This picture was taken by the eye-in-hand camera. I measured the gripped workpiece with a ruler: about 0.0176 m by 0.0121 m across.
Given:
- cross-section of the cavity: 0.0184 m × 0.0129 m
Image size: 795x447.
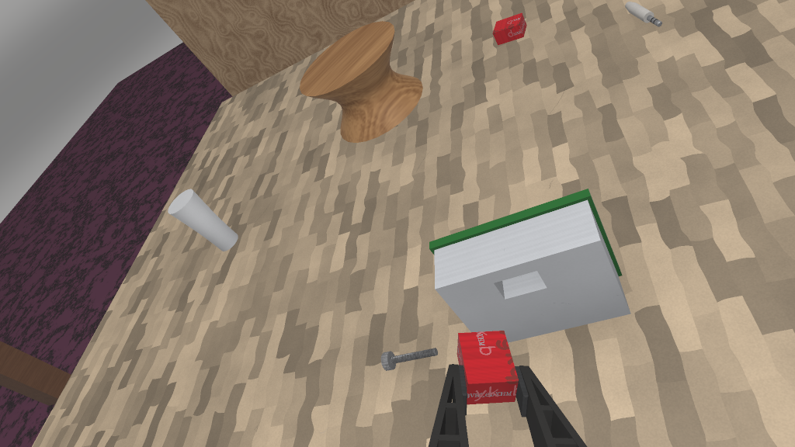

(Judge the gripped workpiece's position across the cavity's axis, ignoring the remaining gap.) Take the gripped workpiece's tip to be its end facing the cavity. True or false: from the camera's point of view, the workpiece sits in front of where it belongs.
False

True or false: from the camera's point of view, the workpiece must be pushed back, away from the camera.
False

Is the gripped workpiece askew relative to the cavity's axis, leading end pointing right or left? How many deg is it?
7.1° left

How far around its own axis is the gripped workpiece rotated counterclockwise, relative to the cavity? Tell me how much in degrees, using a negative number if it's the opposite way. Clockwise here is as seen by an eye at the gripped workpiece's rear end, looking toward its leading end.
-27.9

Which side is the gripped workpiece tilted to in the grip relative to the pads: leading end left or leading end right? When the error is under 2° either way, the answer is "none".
Left

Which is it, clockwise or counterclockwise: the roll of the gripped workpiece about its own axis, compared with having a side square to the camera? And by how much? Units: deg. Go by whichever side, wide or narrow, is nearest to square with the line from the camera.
12.5° clockwise

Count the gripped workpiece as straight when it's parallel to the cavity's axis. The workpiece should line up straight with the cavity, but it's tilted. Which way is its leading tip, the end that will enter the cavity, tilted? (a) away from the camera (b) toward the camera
a
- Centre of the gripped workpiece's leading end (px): (480, 342)
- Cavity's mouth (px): (520, 285)
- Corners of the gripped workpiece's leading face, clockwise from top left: (458, 332), (504, 330), (501, 351), (456, 353)
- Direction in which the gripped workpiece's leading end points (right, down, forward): [-0.05, -0.57, 0.82]
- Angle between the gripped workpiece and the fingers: 18.4°

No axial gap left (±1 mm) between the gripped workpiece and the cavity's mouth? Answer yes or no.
No
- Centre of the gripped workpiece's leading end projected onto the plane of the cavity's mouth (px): (475, 291)
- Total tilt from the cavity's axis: 12.3°
